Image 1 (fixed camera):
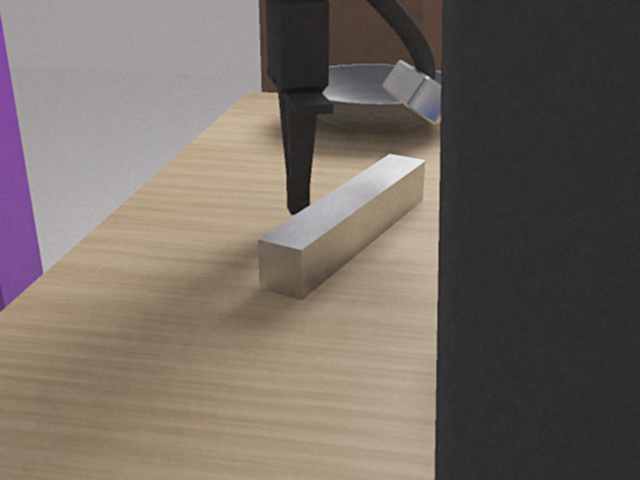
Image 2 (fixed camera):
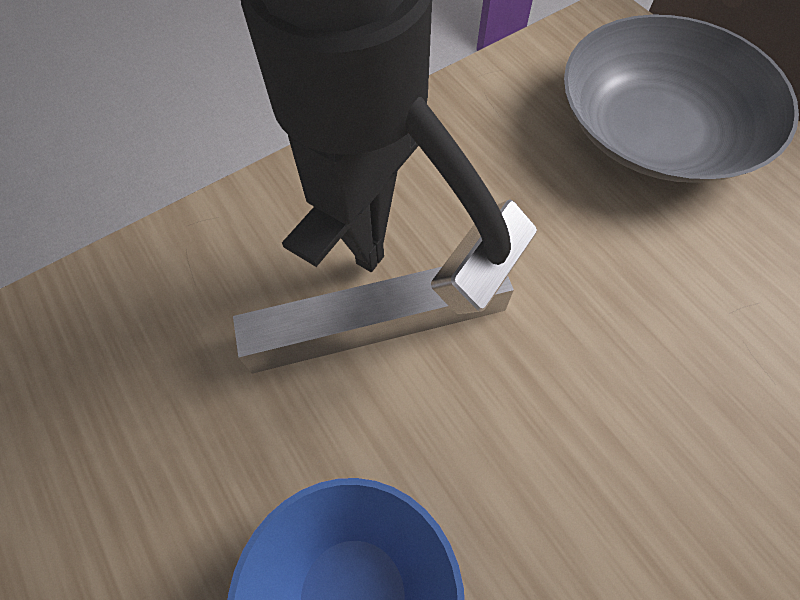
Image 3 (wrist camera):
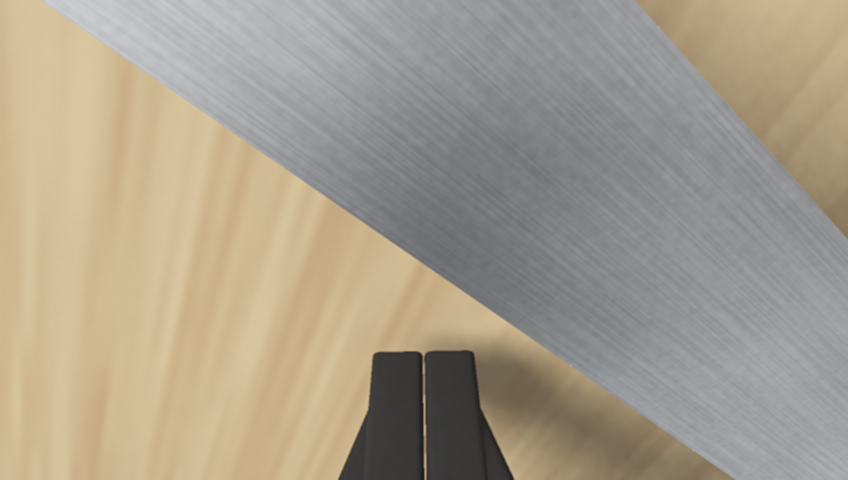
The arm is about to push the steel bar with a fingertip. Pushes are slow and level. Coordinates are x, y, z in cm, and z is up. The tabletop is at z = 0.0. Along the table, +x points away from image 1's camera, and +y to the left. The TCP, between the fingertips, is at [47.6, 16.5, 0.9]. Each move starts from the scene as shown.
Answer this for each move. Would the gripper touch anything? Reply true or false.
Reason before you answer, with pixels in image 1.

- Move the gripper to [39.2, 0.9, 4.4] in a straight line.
Path of the gripper's tip: [298, 210] to [559, 209]
Height above the table: 0.9 cm to 4.4 cm
After 1.9 cm, a finger hits the steel bar at [335, 189].
Answer: true

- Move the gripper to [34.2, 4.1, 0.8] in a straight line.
Path of the gripper's tip: [298, 210] to [519, 305]
Height above the table: 0.9 cm to 0.8 cm
After 1.9 cm, a finger hits the steel bar at [330, 192].
Answer: true
